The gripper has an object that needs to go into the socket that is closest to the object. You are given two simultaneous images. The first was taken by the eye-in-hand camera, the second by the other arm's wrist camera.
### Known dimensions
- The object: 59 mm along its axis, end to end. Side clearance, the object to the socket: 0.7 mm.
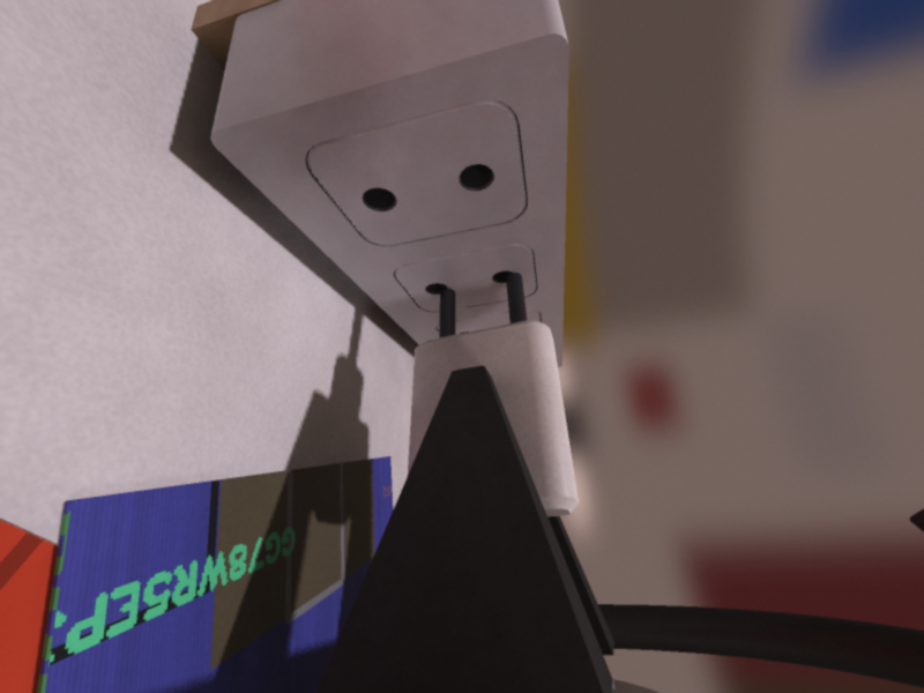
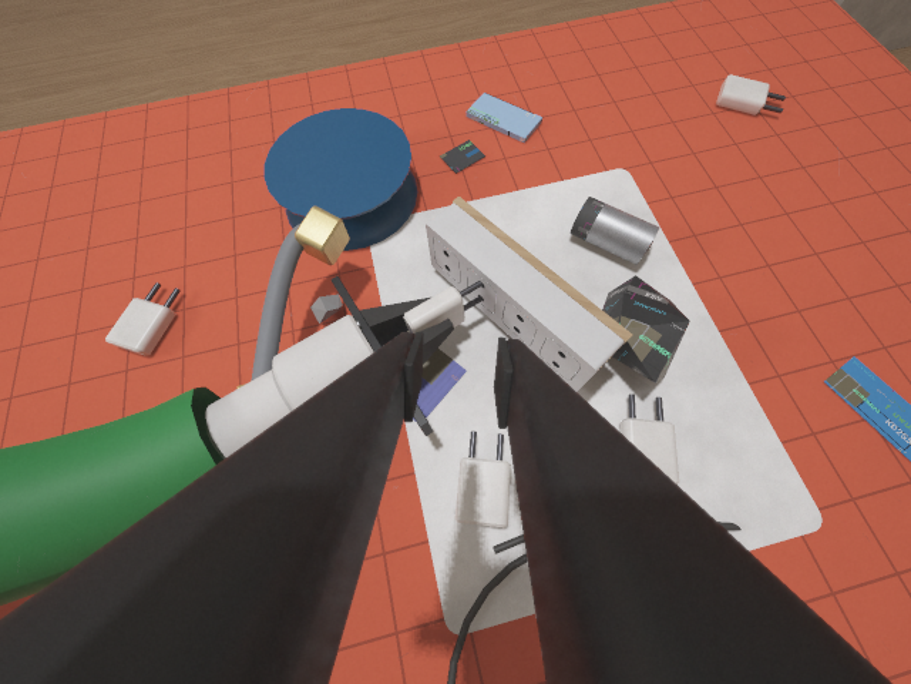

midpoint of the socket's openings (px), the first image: (469, 283)
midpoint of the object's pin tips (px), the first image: (480, 284)
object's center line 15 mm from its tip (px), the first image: (482, 330)
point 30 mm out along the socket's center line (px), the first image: (478, 389)
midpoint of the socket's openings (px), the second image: (481, 291)
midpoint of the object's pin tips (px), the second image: (481, 290)
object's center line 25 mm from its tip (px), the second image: (452, 307)
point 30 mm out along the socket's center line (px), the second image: (451, 317)
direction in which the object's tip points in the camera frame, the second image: [0.84, -0.51, 0.18]
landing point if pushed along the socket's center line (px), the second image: (481, 290)
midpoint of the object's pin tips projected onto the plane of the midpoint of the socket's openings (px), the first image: (479, 282)
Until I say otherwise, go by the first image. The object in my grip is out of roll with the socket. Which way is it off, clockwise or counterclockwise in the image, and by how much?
Counterclockwise, by 5°.
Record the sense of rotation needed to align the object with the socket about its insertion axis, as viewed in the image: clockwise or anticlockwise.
clockwise
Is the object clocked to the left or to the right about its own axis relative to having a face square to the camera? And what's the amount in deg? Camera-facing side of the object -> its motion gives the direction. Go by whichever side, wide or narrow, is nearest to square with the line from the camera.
15° left
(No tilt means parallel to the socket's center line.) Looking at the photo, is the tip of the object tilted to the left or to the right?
To the right.
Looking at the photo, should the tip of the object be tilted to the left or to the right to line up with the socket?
To the left.
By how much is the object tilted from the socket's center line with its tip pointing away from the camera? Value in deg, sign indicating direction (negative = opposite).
+11
